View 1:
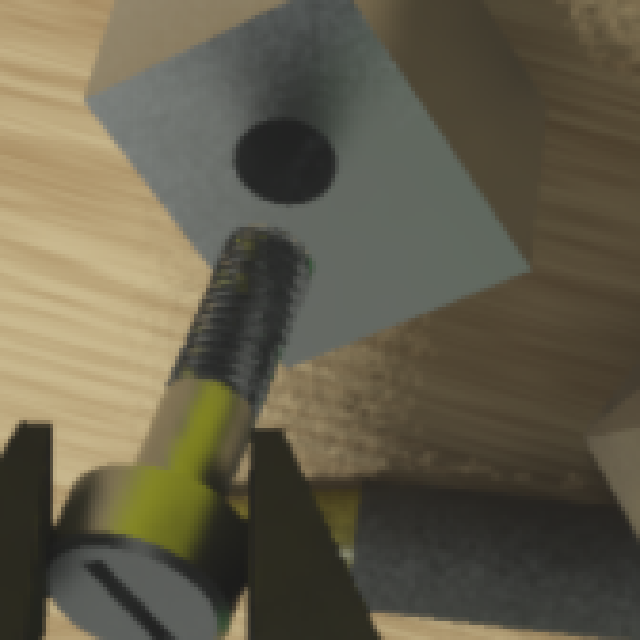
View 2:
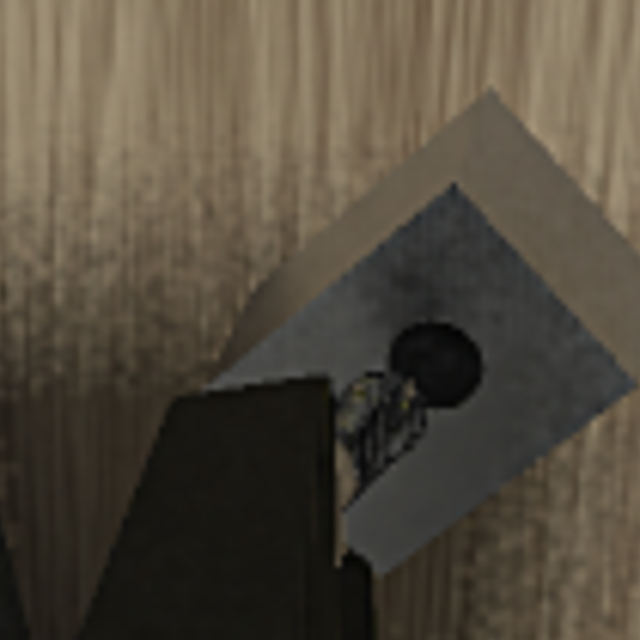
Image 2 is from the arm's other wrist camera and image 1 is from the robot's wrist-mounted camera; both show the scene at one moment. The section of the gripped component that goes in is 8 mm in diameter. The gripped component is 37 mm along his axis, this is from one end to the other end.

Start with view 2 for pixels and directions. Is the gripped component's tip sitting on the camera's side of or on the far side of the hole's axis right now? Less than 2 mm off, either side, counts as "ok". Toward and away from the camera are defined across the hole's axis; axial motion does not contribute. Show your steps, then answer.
View 2: tip at (385, 411), hole at (435, 366)
View 1: tip at (270, 256), hole at (285, 162)
Let g be the gap along the axis, d the offset away from view 2's camera, and s the offset to the right in view 2
s ≈ -2.8 mm
In view 2 it looks 5.2 mm out along the axis: 0.44 g + 0.9 d + 0.01 s = 5.2
In view 1 it looks 0.4 mm across the axis (right is positive): 0.95 d + 0.32 s = 0.4
Solving: g = 9.1 mm, d = 1.4 mm
So: ok

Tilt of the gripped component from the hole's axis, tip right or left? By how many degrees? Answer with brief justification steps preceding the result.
Tip at (385, 411)
10 mm back along its center line: (344, 447)
If it were straight, that would be at (366, 463)
The difference has a component of 26.4 px left
At about 11.79 px/mm, that's 26.4 / 11.79 = 2.2 mm
Its rear end leans asin(2.2 / 10) = 13° that way, so its tip points right
So: 13° right

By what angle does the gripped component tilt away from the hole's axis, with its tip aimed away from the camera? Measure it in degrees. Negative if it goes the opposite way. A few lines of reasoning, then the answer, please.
Tip at (385, 411)
10 mm back along its center line: (344, 447)
If it were straight, that would be at (366, 463)
The difference has a component of 6.2 px towards the camera
At about 10.35 px/mm, that's 6.2 / 10.35 = 0.6 mm
Its rear end leans asin(0.6 / 10) = 3° that way, so its tip points away from the camera
So: 3

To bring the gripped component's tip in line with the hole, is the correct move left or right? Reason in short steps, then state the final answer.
Tip at (385, 411), hole at (435, 366)
Gap along the axis ≈ 9.0 mm
Pushed straight in, it lands at (401, 368)
Its miss has a component of 30.8 px left
Scale that way ≈ 10.97 px/mm
Offset = 30.8 / 10.97 = 2.8 mm
So: Right

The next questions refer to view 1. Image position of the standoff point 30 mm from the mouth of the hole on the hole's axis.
(235, 390)

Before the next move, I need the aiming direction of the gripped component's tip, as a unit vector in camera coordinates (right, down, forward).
[0.29, -0.79, 0.54]

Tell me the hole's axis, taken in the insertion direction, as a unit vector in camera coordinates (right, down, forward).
[0.14, -0.71, 0.69]

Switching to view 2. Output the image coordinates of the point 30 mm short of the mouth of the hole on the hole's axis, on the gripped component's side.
(381, 522)

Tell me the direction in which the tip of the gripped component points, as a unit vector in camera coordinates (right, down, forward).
[0.36, -0.37, 0.85]

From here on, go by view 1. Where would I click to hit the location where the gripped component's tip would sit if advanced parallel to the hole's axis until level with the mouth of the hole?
(283, 192)
